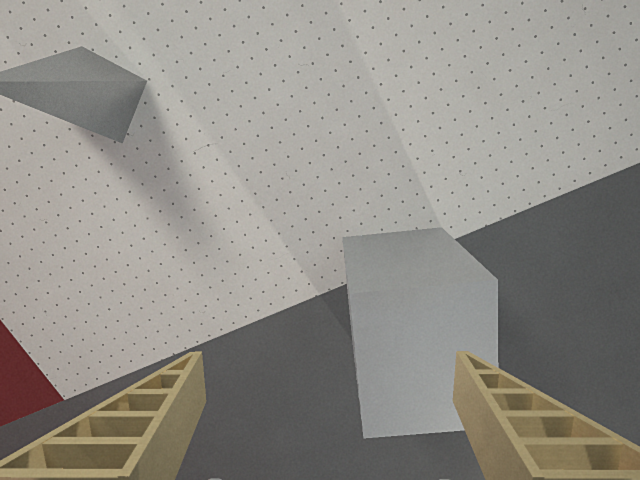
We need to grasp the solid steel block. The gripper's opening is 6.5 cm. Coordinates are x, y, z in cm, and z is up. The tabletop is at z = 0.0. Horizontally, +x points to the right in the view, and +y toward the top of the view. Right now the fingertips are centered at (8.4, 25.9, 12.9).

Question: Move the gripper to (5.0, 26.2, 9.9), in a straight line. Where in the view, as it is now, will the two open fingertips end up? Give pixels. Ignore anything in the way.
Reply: (124, 317) and (324, 316)

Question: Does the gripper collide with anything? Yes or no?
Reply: No

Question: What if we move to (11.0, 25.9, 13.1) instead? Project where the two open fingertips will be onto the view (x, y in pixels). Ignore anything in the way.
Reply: (304, 381) and (559, 381)

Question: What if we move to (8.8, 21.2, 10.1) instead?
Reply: (244, 452) and (432, 452)

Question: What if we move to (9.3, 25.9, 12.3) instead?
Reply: (240, 364) and (479, 364)
